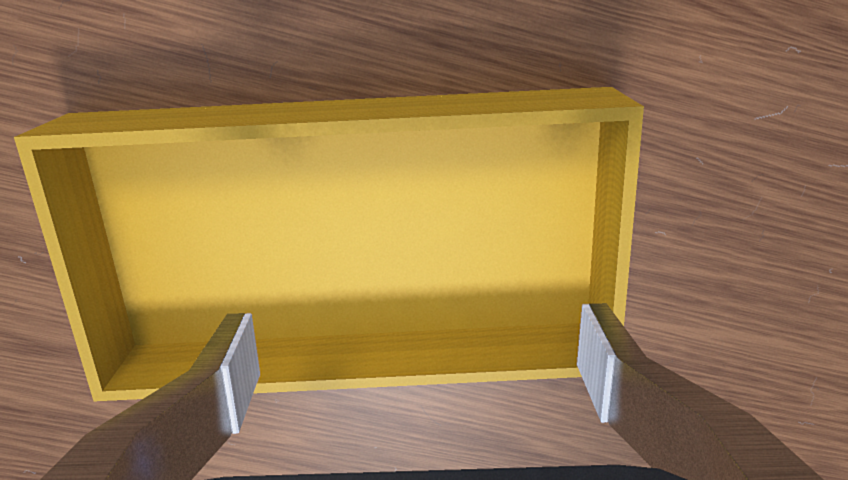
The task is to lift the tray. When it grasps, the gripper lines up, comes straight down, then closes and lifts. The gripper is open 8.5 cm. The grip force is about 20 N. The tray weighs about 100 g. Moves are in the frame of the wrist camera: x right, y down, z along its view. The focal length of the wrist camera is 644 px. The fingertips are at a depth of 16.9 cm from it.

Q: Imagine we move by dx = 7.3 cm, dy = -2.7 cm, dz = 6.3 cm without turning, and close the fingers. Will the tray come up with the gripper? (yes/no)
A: yes

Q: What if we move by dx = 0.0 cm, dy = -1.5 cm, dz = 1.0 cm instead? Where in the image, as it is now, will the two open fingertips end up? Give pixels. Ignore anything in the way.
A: (266, 282) and (570, 274)

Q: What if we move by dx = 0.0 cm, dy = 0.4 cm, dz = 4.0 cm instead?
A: (288, 337) and (549, 330)

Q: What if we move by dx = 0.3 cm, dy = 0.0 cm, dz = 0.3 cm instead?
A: (268, 342) and (586, 333)

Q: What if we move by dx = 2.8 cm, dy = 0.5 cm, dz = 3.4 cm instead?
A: (372, 341) and (640, 334)

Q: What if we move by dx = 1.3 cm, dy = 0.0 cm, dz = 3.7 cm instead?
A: (327, 326) and (593, 318)
